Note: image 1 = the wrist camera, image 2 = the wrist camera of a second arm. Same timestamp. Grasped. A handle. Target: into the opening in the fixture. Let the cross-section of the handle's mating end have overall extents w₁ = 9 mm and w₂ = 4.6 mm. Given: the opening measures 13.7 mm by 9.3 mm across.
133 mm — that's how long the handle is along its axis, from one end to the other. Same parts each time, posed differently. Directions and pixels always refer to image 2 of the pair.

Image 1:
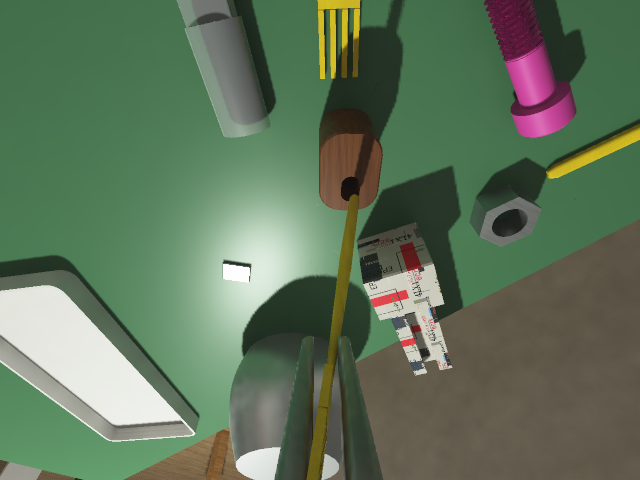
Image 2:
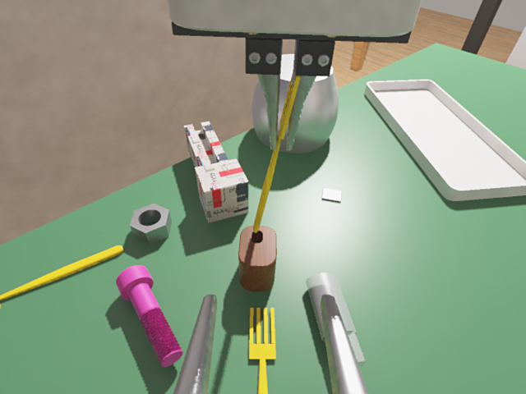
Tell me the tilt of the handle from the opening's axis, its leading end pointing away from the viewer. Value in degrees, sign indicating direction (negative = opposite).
0

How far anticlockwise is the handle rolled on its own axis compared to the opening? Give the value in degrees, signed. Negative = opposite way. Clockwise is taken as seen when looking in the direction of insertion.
0

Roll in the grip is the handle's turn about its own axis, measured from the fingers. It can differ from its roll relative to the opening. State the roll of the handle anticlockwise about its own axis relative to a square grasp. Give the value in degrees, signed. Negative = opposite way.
0

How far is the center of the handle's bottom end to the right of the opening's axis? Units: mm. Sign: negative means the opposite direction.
-1.7

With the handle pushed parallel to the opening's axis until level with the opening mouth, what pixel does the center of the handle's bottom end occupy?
(255, 233)

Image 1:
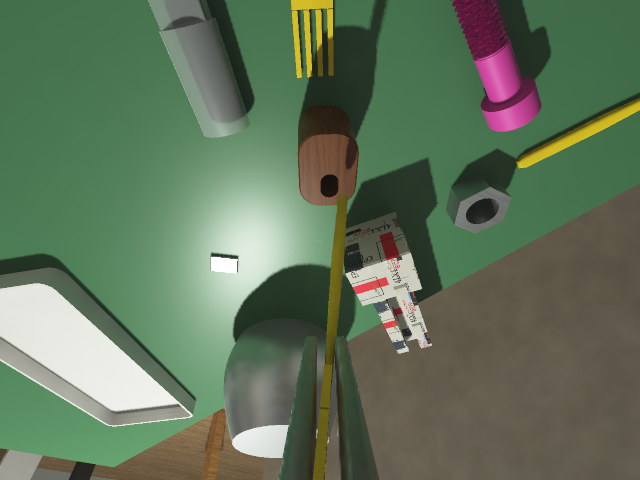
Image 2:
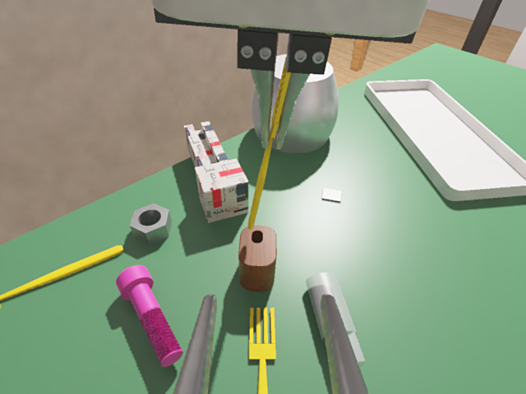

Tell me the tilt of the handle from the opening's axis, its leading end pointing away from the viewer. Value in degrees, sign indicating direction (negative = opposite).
4

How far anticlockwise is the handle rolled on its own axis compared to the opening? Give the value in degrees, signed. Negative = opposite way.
0

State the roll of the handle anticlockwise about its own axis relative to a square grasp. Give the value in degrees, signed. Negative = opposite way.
0

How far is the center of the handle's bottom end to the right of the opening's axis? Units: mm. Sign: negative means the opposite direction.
-5.8

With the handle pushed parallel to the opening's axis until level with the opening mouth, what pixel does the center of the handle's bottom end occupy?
(250, 236)

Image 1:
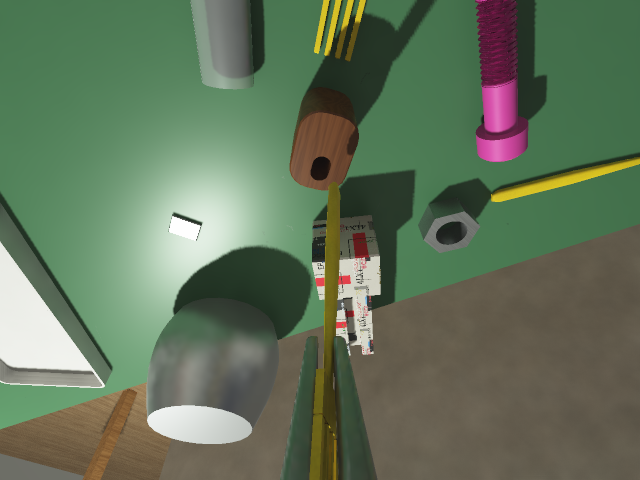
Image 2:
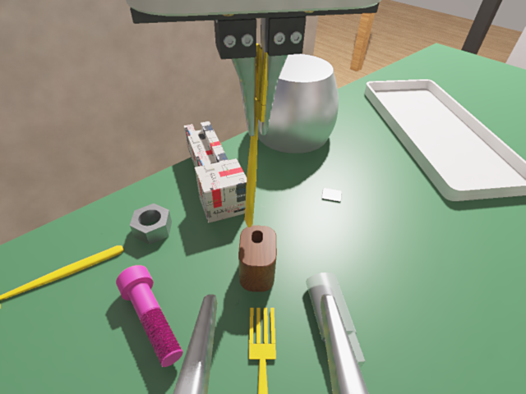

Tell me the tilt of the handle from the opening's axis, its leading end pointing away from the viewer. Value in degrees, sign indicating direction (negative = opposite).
-2

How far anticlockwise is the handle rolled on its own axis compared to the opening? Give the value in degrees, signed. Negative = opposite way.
28

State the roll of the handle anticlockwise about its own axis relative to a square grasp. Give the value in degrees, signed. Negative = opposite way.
13

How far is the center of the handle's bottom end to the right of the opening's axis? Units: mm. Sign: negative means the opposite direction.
-7.0

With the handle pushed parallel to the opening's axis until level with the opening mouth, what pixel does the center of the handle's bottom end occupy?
(248, 236)

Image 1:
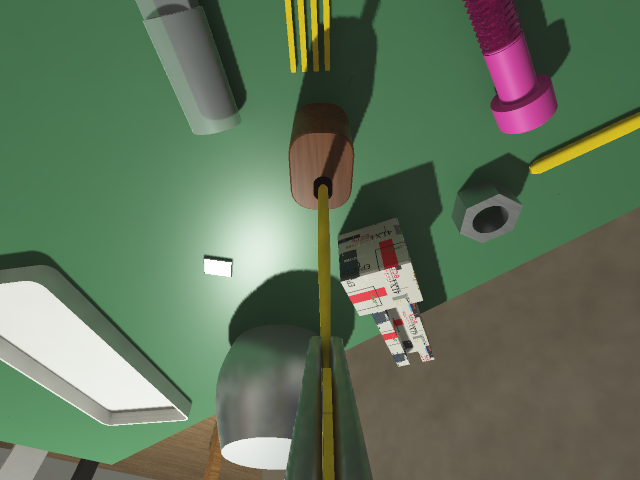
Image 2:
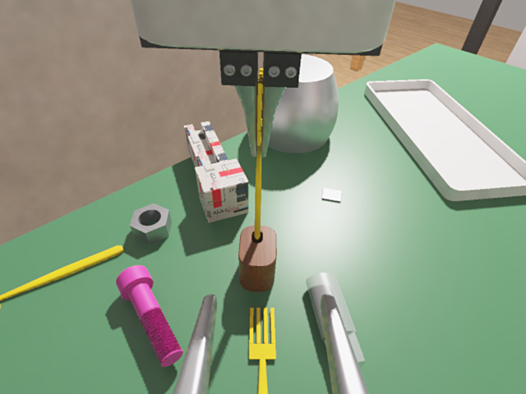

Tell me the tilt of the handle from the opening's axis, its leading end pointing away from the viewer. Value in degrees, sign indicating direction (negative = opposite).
0

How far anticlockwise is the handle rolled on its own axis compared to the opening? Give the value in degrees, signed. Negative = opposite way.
0

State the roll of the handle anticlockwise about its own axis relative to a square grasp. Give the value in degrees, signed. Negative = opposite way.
0

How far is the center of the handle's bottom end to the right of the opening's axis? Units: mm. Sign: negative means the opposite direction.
0.0

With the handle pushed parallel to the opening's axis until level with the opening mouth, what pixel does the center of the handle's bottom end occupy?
(257, 236)

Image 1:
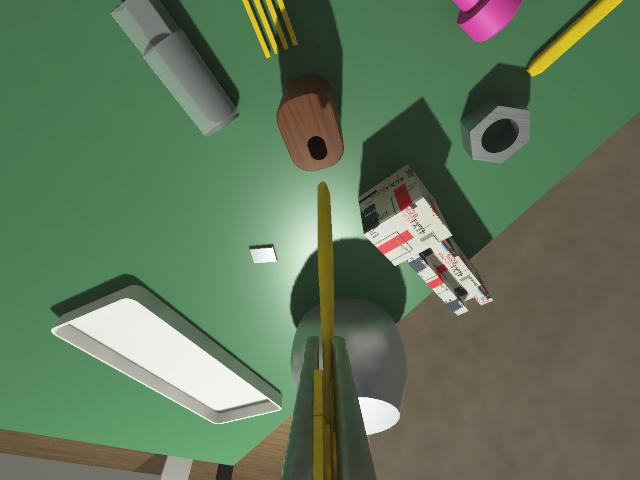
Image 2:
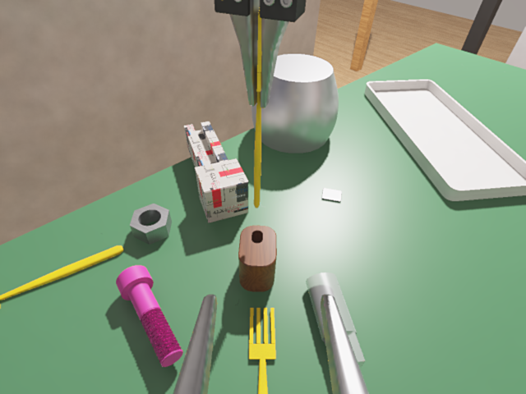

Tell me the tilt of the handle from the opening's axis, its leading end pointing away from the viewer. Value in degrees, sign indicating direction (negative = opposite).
-2

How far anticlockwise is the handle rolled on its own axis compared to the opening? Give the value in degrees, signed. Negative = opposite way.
0

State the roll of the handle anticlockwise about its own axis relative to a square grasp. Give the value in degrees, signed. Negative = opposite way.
18

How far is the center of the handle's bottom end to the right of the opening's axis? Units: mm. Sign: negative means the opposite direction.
-0.9

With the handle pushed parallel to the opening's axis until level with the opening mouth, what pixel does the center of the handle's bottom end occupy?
(256, 229)
